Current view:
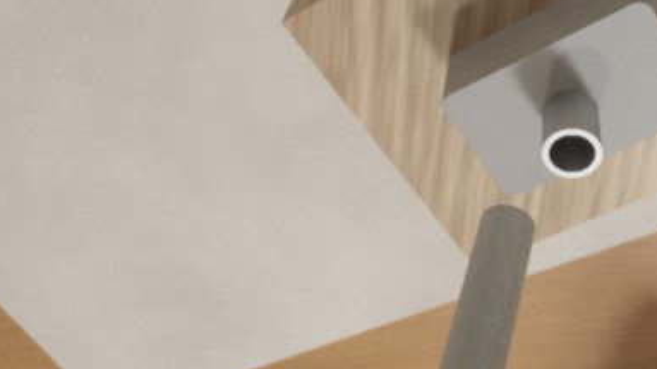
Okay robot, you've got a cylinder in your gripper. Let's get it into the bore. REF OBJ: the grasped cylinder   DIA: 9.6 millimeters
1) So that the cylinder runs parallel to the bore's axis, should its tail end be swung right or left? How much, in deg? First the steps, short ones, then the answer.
Leading end at [507, 224]
20 mm back along its center line: [485, 314]
If it were straight, that would be at [504, 306]
The difference has a component of 18.6 px left
At about 6.36 px/mm, that's 18.6 / 6.36 = 2.9 mm
Its tail end leans asin(2.9 / 20) = 8° that way, so its leading end points right
So: right, 8°
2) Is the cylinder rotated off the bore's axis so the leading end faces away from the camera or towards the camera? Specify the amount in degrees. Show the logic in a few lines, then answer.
If it were straight, the cylinder would be seen about 40° from end-on
It's seen about 47° from end-on
Its tail end leans 47 - 40 = 7° away from the camera, so its leading end points towards the camera
So: towards, 7°
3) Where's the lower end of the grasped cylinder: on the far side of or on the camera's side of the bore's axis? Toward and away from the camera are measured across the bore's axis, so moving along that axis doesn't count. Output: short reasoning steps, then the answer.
Leading end at [507, 224], bore at [572, 153]
Gap along the axis ≈ 39.2 mm
Pushed straight in, it lands at [513, 102]
Its miss has a component of 51.1 px towards the camera
Scale that way ≈ 3.95 px/mm
Offset = 51.1 / 3.95 = 12.9 mm
So: camera's side
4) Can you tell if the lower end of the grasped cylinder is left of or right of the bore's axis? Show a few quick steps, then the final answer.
Leading end at [507, 224], bore at [572, 153]
Gap along the axis ≈ 39.2 mm
Pushed straight in, it lands at [513, 102]
Its miss has a component of 58.5 px left
Scale that way ≈ 4.82 px/mm
Offset = 58.5 / 4.82 = 12.1 mm
So: left
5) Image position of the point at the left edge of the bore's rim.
[548, 153]
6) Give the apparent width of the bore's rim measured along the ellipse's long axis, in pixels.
48 px
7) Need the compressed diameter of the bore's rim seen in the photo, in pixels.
38 px
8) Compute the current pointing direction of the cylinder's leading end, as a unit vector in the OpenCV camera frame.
[0.25, -0.61, 0.75]
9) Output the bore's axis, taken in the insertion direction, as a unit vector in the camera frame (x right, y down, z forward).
[0.12, -0.53, 0.84]
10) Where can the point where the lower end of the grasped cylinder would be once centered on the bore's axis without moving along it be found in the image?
[577, 282]
